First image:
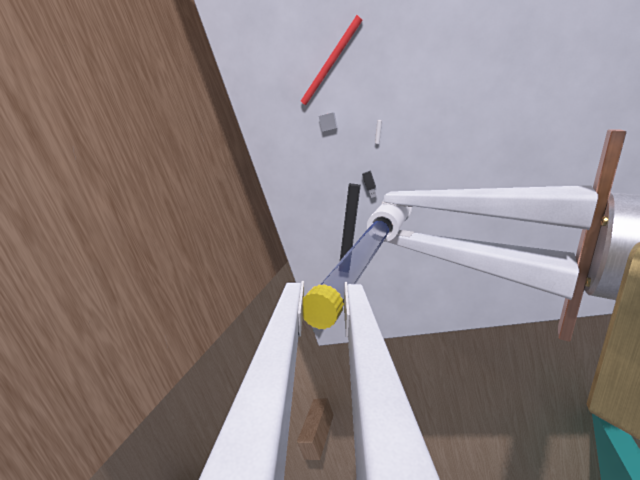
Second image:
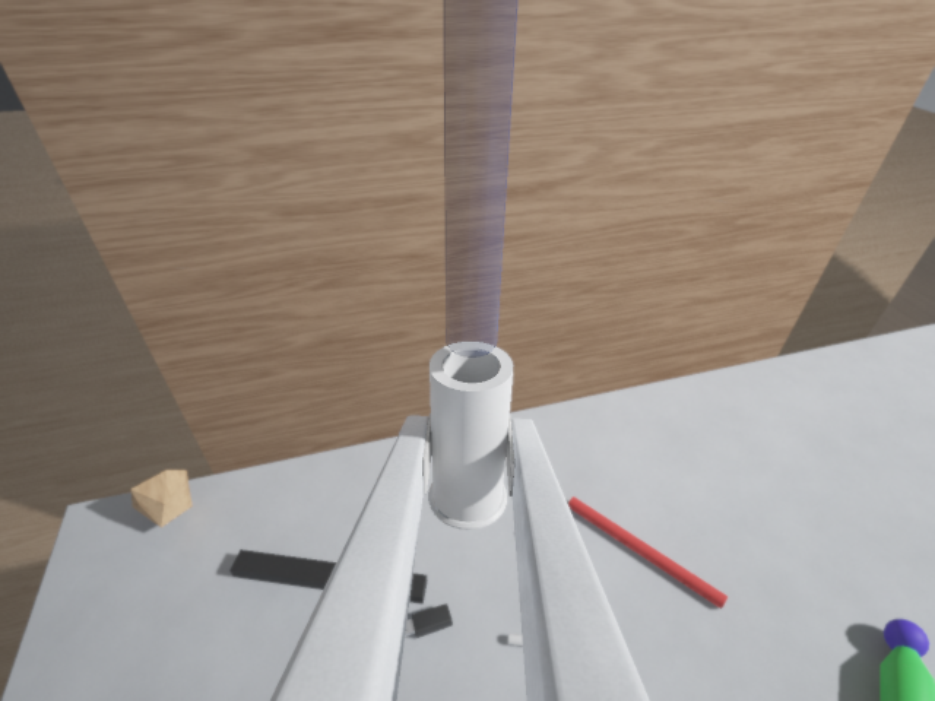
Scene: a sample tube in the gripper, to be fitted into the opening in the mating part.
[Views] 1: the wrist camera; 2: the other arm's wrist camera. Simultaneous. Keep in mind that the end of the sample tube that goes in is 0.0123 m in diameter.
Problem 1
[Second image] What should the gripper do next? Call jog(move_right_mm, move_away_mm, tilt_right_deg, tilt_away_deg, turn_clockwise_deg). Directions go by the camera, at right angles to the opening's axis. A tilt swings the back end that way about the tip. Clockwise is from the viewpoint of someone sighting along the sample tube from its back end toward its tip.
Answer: jog(0.1, -0.4, 0, 0, 0)
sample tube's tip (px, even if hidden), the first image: (379, 229)
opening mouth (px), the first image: (382, 226)
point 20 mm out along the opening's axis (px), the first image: (375, 236)
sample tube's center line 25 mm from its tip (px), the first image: (369, 242)
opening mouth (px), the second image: (471, 364)
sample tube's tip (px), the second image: (471, 344)
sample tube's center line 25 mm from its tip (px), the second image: (473, 246)
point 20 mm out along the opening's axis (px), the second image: (473, 292)
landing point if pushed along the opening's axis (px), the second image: (470, 363)
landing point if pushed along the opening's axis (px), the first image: (381, 227)
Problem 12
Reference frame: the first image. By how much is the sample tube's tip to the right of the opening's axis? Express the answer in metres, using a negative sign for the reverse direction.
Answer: -0.0004
